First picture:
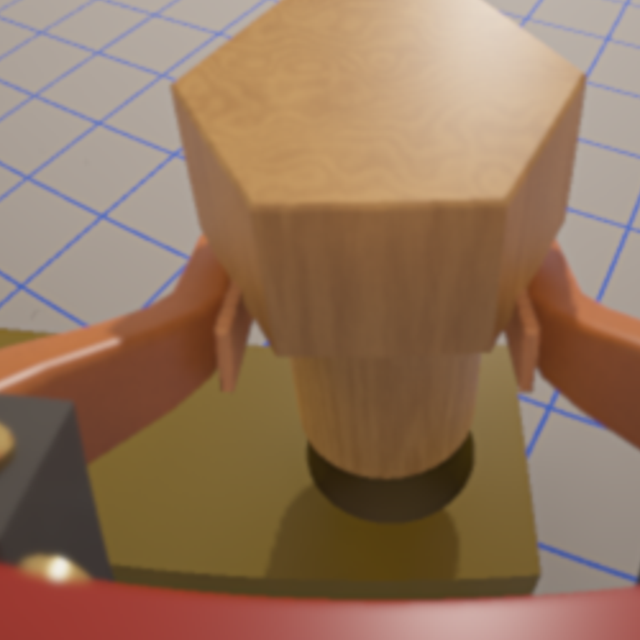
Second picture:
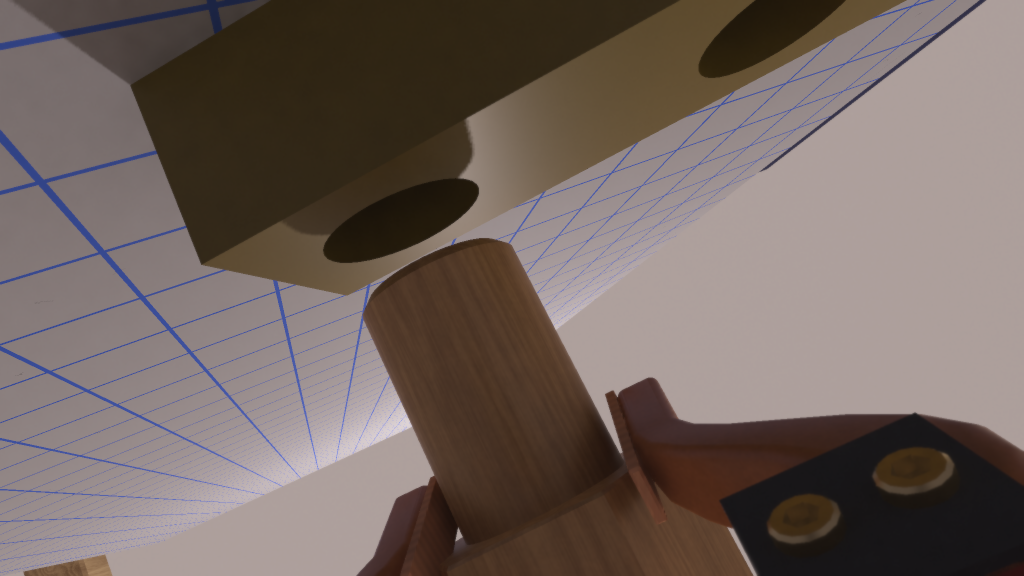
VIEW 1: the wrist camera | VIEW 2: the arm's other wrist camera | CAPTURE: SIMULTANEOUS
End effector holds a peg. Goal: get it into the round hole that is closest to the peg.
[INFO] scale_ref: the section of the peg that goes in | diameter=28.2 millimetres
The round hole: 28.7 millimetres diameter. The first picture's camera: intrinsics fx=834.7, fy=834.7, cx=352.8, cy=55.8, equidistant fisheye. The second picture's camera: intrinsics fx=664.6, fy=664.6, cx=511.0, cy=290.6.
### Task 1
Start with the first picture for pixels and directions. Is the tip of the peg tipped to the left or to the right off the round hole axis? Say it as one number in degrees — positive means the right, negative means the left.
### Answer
1
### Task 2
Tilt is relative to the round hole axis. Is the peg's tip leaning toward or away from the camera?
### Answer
It's leaning away from the camera.
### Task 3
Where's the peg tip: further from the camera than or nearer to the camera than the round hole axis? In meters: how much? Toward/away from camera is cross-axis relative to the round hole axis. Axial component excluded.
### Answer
0.0019 m further
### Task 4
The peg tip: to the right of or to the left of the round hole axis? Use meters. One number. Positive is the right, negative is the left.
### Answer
-0.0008
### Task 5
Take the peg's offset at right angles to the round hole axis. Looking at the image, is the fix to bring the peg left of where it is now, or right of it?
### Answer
The fix is to bring it right.
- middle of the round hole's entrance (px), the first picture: (390, 450)
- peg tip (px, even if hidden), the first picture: (386, 408)
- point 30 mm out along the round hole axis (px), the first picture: (394, 342)
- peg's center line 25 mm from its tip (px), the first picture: (384, 313)
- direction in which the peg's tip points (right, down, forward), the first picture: [0.04, 0.84, 0.54]
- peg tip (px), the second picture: (435, 274)
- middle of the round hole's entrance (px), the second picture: (403, 223)
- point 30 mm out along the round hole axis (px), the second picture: (476, 382)
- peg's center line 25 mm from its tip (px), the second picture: (499, 406)
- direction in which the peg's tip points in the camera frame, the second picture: [-0.45, -0.87, 0.20]
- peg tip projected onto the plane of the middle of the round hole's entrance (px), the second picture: (411, 223)
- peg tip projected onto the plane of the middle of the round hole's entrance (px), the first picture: (386, 441)
